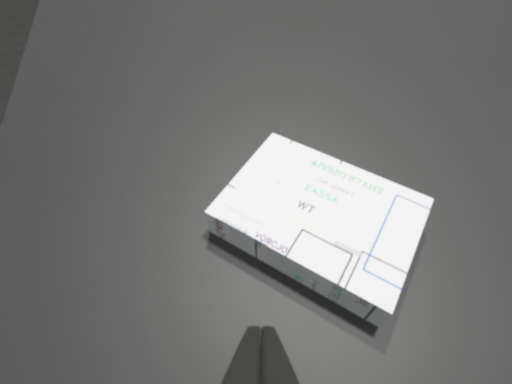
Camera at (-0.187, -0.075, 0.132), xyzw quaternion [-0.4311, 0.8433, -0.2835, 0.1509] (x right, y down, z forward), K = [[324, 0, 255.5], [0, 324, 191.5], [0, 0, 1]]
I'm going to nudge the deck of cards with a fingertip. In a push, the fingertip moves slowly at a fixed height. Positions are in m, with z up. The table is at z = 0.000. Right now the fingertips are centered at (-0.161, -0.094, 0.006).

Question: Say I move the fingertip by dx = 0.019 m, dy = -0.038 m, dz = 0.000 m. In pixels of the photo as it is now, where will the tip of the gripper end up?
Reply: (304, 240)

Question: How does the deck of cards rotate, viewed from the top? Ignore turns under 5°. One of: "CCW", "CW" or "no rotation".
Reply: no rotation

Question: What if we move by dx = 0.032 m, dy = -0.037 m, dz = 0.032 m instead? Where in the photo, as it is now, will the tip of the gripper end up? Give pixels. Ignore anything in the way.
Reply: (289, 174)
